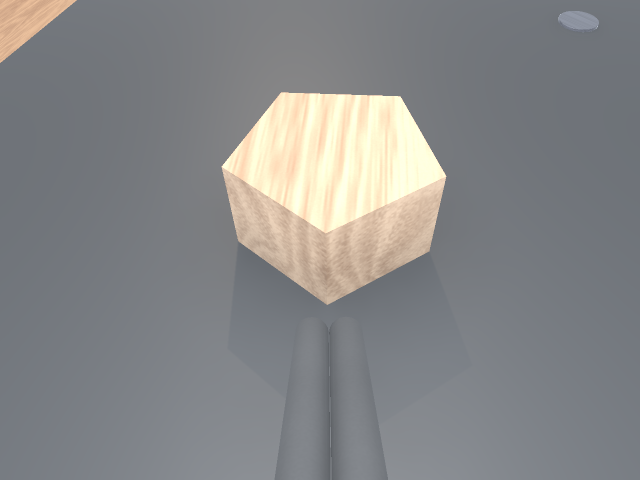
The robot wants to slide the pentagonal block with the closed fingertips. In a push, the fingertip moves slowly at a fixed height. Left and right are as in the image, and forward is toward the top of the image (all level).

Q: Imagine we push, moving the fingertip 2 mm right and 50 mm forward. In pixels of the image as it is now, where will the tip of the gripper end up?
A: (332, 228)

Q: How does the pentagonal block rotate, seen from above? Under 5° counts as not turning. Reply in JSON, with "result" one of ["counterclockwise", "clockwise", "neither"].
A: {"result": "neither"}

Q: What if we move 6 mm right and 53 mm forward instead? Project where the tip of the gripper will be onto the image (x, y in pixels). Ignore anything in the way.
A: (342, 222)

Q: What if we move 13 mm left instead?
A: (288, 343)

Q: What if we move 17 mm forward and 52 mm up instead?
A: (326, 193)
